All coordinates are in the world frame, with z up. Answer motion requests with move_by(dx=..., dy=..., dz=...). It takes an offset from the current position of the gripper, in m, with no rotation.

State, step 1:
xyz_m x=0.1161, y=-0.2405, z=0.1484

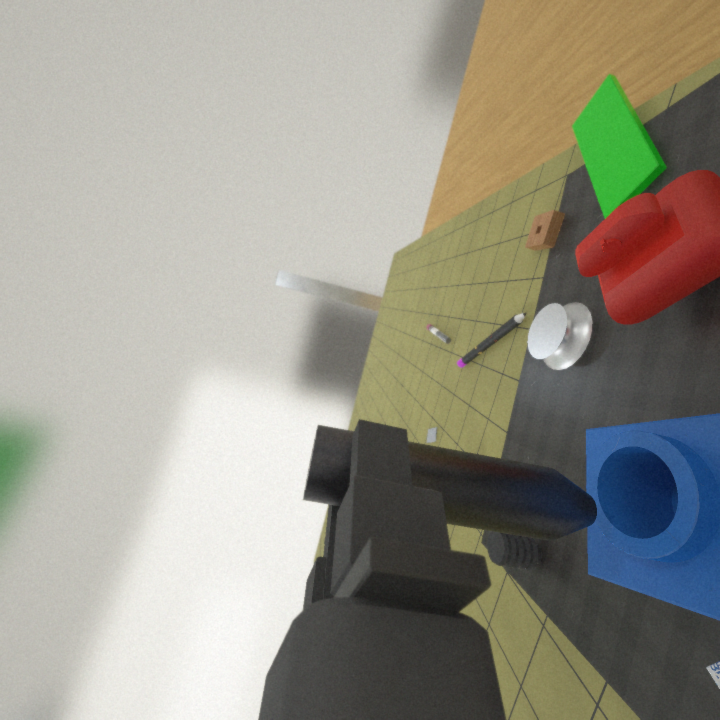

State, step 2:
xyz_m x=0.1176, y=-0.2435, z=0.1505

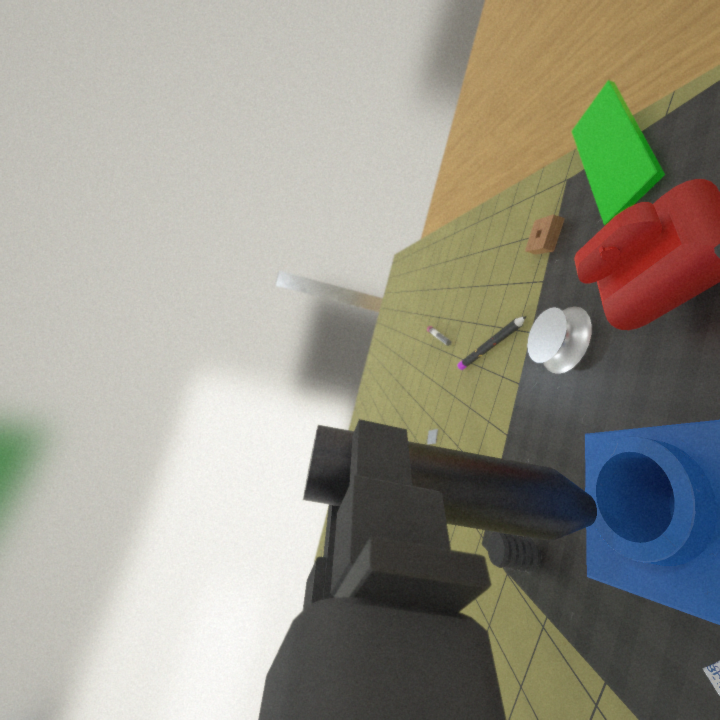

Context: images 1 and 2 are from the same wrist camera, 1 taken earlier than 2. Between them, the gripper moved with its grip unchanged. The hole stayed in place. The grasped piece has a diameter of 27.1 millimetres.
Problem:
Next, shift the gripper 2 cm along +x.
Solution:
move_by(dx=0.0200, dy=0.0000, dz=0.0000)
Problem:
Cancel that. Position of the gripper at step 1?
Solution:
x=0.1161, y=-0.2405, z=0.1484
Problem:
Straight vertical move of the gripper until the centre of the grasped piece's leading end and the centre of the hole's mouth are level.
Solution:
move_by(dx=0.0000, dy=0.0000, dz=-0.0112)
